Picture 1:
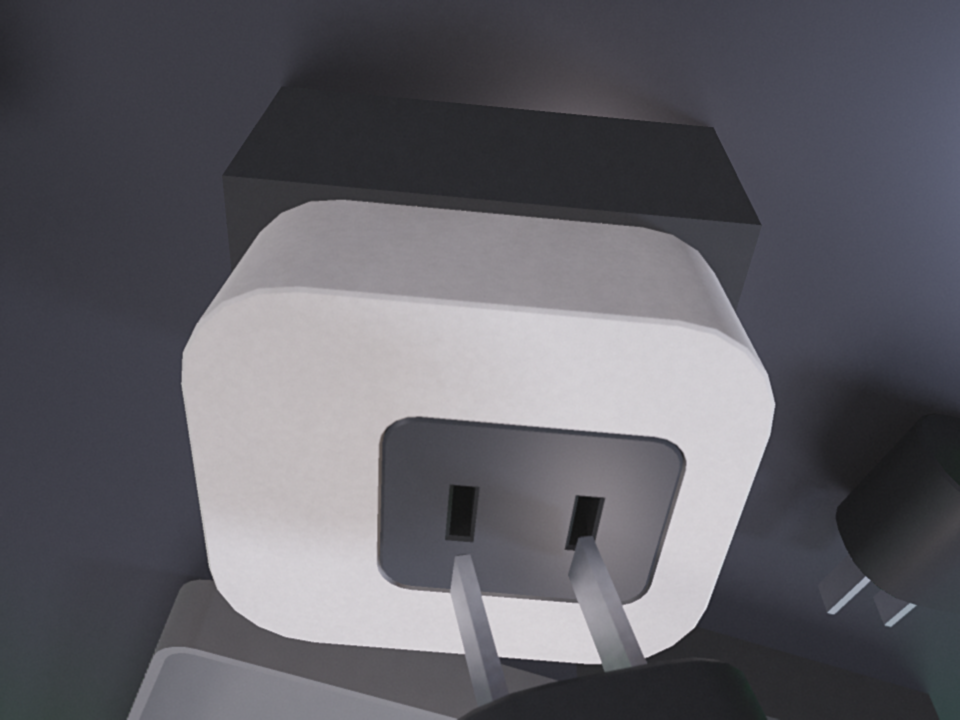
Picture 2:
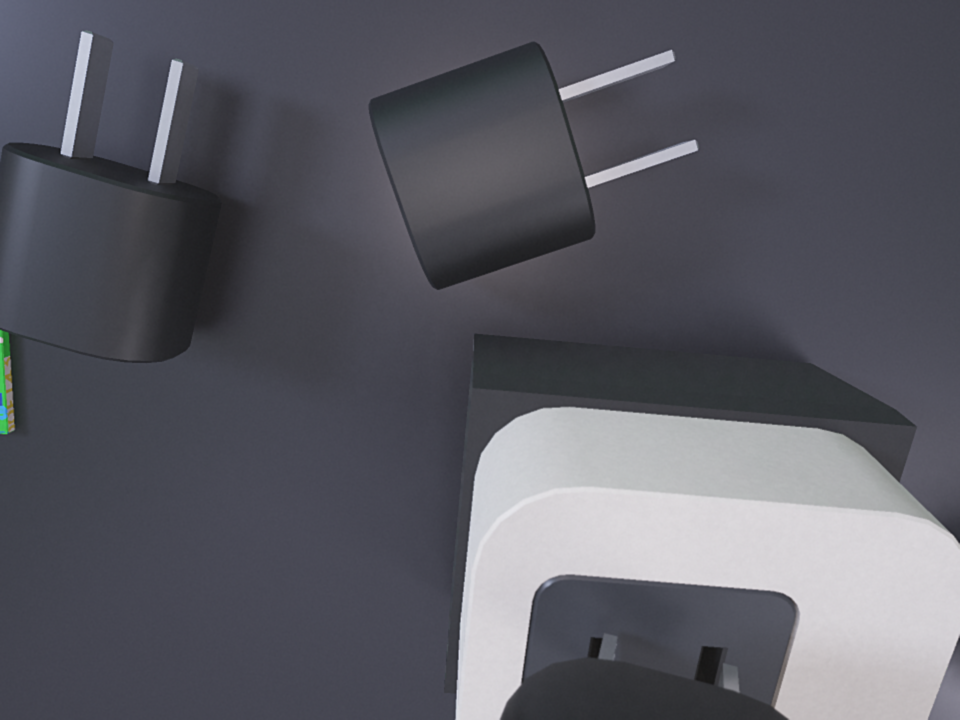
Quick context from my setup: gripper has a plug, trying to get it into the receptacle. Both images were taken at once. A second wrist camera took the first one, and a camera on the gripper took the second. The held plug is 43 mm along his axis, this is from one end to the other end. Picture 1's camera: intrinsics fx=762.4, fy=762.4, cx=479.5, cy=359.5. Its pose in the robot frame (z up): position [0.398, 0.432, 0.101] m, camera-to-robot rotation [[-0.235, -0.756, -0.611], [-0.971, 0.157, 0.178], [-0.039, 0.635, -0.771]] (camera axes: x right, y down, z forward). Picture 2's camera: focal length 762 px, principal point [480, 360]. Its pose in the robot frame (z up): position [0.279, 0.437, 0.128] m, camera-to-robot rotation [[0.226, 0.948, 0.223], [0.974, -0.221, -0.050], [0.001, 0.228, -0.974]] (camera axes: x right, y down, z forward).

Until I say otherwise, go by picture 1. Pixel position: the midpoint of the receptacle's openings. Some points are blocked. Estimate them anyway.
[523, 519]
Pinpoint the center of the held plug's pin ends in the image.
[520, 561]
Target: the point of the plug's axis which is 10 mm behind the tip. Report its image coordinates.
[550, 652]
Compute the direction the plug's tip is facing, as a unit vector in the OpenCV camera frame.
[-0.24, -0.64, 0.73]
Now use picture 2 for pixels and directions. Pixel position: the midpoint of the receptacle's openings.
[653, 669]
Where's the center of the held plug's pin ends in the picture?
[664, 673]
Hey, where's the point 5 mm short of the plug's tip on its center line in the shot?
[662, 700]
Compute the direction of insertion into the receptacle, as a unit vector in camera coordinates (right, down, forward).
[0.01, -0.35, 0.94]
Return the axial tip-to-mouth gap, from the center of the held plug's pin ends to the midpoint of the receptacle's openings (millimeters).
3
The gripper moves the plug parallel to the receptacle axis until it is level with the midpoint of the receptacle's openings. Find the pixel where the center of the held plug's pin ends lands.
[658, 651]
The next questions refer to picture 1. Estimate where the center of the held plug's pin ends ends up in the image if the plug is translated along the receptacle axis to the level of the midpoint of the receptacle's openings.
[519, 537]
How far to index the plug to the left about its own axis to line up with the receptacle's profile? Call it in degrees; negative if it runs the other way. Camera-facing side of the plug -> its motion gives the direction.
0
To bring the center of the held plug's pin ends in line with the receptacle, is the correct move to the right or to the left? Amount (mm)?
0 mm
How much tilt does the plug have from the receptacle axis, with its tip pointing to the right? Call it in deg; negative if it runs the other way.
-15
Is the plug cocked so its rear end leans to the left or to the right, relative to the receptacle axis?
Right
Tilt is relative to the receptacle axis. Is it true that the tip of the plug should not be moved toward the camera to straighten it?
Yes
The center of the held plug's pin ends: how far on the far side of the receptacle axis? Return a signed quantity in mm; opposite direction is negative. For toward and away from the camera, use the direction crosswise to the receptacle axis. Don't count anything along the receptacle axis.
3
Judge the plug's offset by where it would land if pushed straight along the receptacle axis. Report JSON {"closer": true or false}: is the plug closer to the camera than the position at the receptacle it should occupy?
{"closer": false}
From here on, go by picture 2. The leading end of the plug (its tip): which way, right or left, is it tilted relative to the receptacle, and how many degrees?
Right, 12°
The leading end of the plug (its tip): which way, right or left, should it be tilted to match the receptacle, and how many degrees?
Left, 12°
